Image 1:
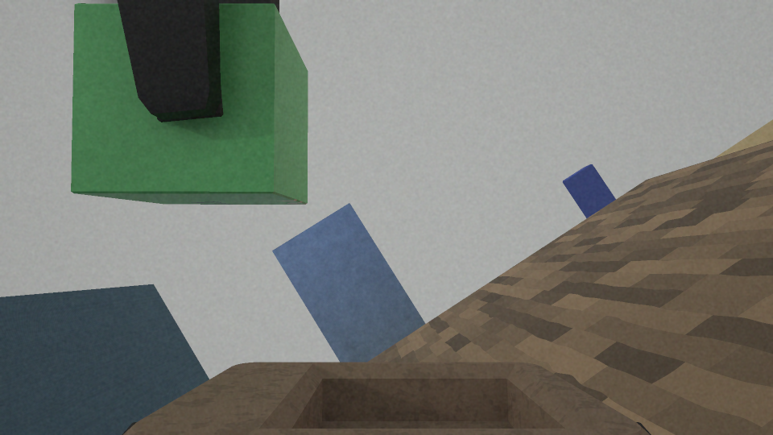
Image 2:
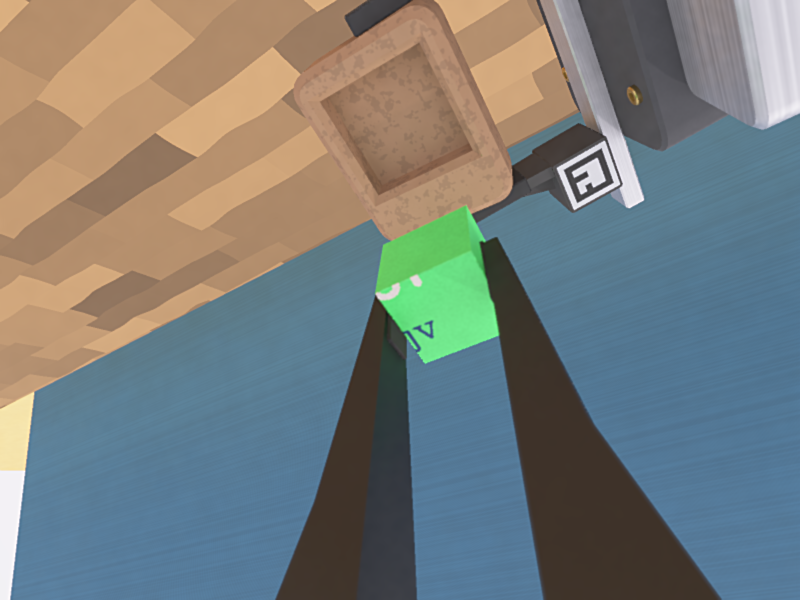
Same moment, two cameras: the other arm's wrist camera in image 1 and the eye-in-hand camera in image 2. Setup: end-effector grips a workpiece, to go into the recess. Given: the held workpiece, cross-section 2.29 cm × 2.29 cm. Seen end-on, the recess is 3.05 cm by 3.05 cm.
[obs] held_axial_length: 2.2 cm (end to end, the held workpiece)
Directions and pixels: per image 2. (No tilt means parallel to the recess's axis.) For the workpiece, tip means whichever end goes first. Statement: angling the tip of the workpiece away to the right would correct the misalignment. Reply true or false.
true

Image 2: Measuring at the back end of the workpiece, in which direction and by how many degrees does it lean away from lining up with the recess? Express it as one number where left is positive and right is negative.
-4°

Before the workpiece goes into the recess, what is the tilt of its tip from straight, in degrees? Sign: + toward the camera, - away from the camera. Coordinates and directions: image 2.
-4°

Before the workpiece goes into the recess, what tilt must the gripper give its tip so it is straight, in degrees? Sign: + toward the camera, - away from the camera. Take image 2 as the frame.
+4°

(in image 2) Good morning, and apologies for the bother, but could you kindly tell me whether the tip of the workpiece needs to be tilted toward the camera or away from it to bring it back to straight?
Toward

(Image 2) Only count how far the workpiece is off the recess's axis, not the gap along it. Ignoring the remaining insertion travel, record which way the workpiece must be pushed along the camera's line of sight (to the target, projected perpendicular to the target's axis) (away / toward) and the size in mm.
Toward, 20.6 mm

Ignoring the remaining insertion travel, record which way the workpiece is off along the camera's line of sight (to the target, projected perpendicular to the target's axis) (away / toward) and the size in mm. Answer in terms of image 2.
Away, 20.6 mm

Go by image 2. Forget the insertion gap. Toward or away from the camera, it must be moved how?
Toward the camera

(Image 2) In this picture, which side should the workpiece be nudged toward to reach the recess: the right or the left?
It should be nudged toward the left.

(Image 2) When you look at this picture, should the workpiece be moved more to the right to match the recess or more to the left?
left
